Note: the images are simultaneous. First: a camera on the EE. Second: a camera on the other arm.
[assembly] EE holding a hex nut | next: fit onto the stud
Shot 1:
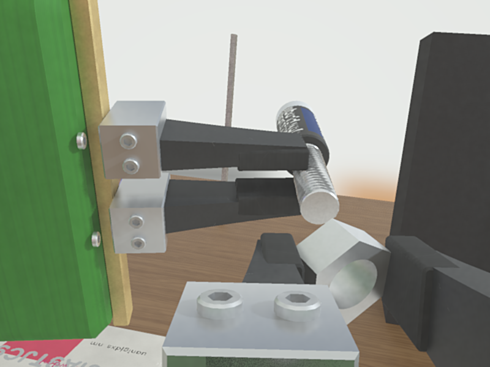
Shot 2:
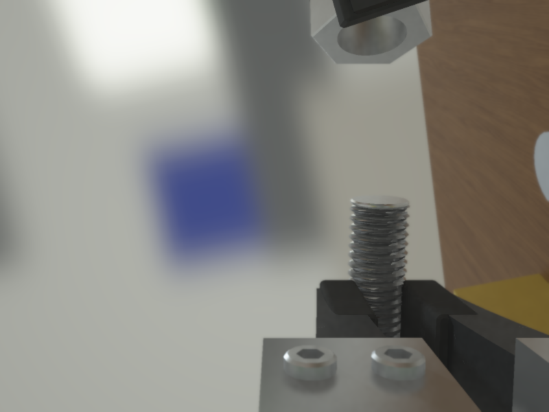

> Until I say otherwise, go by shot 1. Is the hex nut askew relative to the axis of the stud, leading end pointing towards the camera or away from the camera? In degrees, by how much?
towards, 8°
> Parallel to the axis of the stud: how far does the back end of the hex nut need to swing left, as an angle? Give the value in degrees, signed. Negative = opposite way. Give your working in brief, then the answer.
Leading end at (326, 259)
10 mm back along its center line: (352, 284)
If it were straight, that would be at (333, 286)
The difference has a component of 19.3 px right
At about 4.75 px/mm, that's 19.3 / 4.75 = 4.1 mm
Its back end leans asin(4.1 / 10) = 24° that way, so its leading end points left
Final answer: 24
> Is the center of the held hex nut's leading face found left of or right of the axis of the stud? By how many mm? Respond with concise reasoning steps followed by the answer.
Leading end at (326, 259), stud at (319, 208)
Gap along the axis ≈ 30.6 mm
Pushed straight on, it lands at (311, 198)
Its miss has a component of 6.1 px left
Scale that way ≈ 3.43 px/mm
Offset = 6.1 / 3.43 = 1.8 mm
Final answer: left, 1.8 mm
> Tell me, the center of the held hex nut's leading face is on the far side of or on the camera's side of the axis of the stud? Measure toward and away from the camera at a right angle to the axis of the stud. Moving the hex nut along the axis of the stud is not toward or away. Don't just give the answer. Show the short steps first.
Shot 1: leading end at (326, 259), stud at (319, 208)
Shot 2: leading end at (371, 36), stud at (379, 199)
Let g be the gap along the axis, d the offset away from shot 1's camera, and s the offset to the right in shot 1
s ≈ -1.8 mm
In shot 1 it looks 11.8 mm out along the axis: 0.5 g + 0.87 d + 0.01 s = 11.8
In shot 2 it looks 29.6 mm out along the axis: 0.99 g + 0.08 d + 0.14 s = 29.6
Solving: g = 30.5 mm, d = -3.9 mm
Final answer: camera's side
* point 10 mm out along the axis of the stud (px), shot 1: (324, 225)
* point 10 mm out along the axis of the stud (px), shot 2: (381, 148)
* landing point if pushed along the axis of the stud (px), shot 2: (366, 201)
